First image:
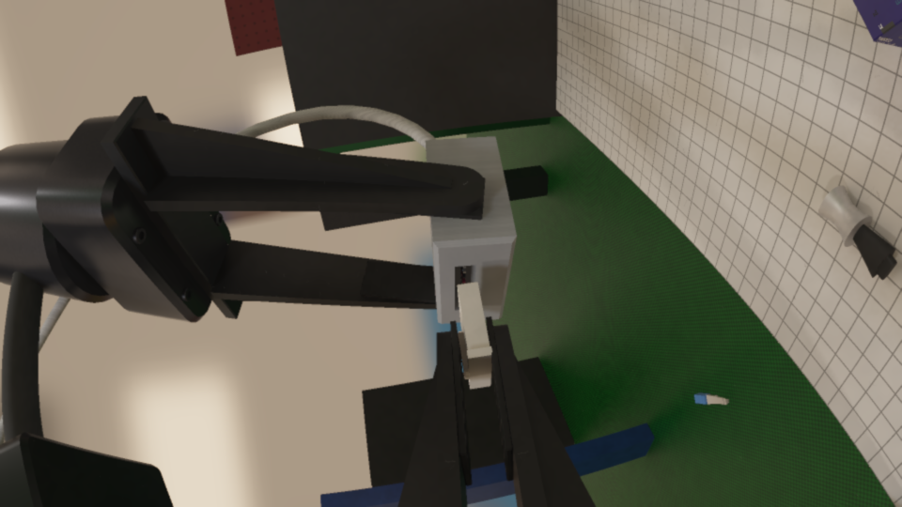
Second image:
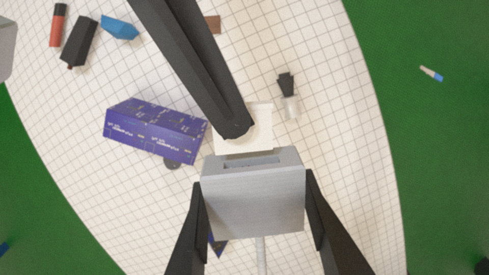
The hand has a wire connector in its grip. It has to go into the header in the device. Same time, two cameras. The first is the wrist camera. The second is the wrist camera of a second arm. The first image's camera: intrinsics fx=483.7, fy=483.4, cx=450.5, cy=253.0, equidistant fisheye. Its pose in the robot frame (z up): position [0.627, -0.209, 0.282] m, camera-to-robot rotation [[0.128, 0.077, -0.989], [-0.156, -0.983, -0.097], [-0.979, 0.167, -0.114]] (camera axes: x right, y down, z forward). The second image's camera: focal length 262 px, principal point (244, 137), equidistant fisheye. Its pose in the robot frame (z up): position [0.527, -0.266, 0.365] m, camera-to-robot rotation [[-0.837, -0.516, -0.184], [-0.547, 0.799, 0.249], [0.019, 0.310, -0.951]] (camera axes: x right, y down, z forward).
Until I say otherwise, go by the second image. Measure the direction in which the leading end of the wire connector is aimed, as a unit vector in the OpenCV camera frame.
[0.08, 0.92, 0.37]
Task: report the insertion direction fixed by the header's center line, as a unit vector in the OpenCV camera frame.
[0.11, 0.90, 0.42]
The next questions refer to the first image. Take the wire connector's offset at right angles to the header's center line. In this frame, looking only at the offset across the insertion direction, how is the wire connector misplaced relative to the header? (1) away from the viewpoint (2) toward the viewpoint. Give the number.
2
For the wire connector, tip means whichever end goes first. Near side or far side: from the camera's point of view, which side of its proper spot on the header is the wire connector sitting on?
Near side
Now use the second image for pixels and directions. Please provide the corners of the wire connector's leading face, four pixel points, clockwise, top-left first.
(215, 150), (270, 145), (272, 149), (215, 156)
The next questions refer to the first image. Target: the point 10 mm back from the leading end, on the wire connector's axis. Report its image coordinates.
(474, 338)
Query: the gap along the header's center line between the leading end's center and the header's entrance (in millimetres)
5.9
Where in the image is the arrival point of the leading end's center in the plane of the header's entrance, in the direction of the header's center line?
(466, 284)
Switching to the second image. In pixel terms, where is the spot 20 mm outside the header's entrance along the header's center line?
(246, 117)
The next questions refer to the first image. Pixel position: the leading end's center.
(468, 303)
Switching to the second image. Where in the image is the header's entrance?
(251, 162)
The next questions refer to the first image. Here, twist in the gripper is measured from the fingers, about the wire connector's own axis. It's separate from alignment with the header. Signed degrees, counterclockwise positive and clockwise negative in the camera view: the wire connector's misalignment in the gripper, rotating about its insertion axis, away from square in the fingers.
-2°
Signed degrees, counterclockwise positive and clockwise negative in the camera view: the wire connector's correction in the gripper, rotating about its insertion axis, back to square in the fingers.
2°
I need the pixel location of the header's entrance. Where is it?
(464, 289)
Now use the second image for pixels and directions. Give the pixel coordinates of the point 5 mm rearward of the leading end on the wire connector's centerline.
(242, 139)
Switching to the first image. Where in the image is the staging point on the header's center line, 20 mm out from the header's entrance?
(472, 357)
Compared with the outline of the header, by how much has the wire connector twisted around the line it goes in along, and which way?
Anticlockwise, 3°.
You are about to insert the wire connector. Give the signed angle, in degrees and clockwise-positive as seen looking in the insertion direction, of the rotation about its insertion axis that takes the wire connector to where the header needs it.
+3°
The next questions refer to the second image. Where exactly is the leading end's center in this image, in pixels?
(243, 150)
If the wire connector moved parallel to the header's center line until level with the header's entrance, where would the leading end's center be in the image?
(245, 162)
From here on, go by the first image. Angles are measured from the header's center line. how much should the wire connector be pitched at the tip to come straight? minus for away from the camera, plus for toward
-2°
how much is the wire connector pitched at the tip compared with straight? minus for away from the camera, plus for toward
+2°
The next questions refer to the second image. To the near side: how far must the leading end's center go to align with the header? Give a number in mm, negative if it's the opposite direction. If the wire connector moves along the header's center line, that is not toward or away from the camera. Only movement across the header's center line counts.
0.4
